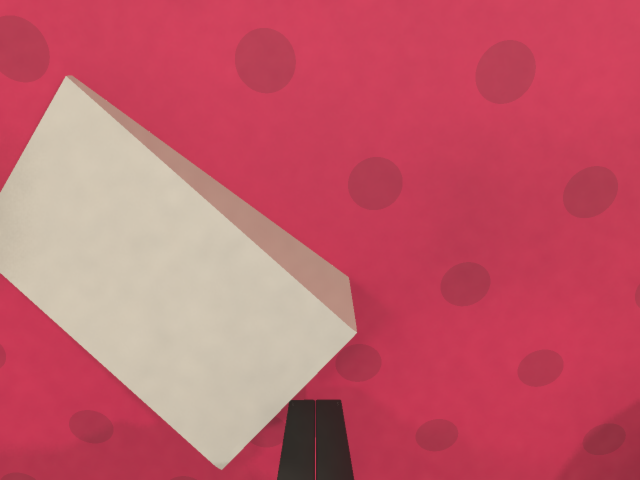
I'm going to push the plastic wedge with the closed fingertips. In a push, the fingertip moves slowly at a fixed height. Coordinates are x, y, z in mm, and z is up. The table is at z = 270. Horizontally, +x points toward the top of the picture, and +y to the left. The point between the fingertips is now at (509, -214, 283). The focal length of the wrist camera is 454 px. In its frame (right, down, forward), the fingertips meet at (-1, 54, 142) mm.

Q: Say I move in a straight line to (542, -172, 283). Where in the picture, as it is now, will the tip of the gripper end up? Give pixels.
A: (168, 324)

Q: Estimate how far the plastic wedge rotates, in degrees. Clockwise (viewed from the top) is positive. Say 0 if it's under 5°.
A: 26
